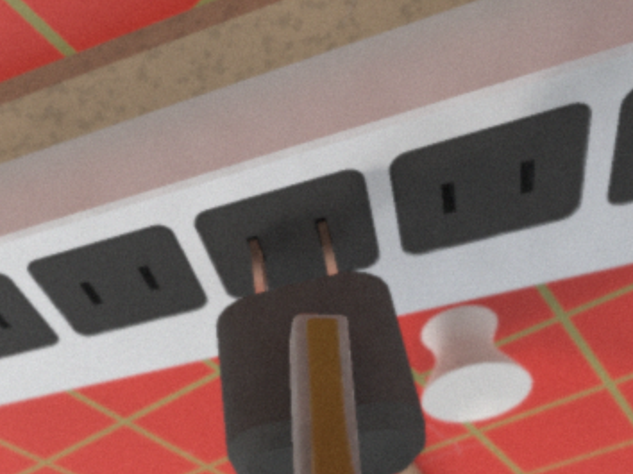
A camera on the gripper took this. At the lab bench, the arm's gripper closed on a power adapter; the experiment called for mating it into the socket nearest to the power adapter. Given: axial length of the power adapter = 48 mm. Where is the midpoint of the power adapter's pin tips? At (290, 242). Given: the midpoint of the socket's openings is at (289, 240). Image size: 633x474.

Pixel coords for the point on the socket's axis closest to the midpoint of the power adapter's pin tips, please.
(289, 242)

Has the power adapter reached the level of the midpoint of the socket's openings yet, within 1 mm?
yes

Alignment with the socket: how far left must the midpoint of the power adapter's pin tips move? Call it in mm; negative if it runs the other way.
+0.1

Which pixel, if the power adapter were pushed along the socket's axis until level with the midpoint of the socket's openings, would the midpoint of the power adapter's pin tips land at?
(290, 240)

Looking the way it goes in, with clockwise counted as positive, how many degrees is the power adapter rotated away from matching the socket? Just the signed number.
+3

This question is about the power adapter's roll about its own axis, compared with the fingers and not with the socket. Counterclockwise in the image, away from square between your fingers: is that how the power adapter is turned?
Yes

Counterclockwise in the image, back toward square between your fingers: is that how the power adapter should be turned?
No

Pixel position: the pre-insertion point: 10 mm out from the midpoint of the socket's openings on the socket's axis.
(293, 280)

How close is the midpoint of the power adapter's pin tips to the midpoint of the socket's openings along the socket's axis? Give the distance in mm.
0.5 mm

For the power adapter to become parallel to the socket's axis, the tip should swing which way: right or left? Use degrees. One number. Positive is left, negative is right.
-3
